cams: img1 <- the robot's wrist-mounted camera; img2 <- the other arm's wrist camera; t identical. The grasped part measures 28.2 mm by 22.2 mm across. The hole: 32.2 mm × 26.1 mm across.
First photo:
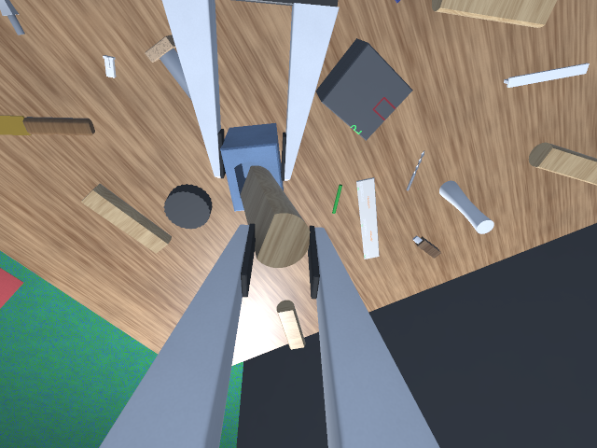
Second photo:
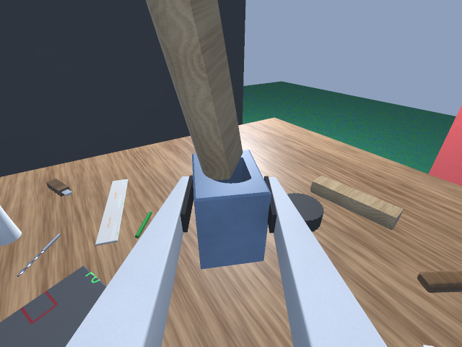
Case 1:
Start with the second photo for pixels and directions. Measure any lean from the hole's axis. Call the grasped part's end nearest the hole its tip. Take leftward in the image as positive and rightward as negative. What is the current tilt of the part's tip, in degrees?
-10°
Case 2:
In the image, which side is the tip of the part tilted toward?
Right
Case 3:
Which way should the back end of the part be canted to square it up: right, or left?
It should be canted right.
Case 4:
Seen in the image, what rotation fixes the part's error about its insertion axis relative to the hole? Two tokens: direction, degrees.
anticlockwise 29
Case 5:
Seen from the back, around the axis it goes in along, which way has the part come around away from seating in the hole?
Clockwise
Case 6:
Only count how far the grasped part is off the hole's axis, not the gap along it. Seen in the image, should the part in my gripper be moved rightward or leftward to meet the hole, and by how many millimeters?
Rightward, 3.9 mm
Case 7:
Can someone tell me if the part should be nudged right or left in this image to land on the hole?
It should be nudged right.
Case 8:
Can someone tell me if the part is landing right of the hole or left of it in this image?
It's landing left of it.
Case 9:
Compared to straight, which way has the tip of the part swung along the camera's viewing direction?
Away from the camera
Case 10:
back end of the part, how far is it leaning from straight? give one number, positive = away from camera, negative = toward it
-10°
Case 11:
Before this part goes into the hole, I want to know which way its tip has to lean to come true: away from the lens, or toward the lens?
Toward the lens
